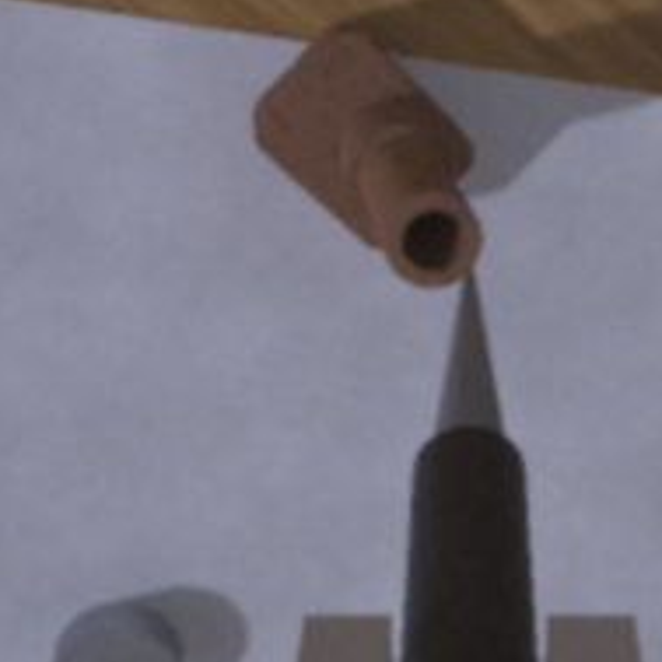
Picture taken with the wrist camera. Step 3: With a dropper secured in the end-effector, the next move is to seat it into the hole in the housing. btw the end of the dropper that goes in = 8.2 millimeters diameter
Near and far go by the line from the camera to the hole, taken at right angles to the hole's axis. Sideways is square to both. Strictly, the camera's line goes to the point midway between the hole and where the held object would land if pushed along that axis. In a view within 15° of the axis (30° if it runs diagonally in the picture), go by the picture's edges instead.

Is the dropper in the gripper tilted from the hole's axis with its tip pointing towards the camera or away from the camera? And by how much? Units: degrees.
towards, 4°

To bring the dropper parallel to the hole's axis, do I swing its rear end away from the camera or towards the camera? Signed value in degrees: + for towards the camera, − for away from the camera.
4

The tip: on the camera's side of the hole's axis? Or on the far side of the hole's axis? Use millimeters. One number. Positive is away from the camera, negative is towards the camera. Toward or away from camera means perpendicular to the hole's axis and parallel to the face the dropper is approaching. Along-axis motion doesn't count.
-7.2

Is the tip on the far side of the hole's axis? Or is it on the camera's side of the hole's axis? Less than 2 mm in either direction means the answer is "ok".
camera's side
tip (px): (469, 274)
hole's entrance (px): (433, 241)
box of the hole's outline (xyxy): [402, 210, 464, 271]
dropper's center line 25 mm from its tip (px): (469, 382)
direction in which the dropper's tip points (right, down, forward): [0.00, -0.49, 0.87]
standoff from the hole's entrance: 38.6 mm
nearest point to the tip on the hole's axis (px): (477, 329)
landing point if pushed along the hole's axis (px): (426, 196)
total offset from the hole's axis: 7.5 mm
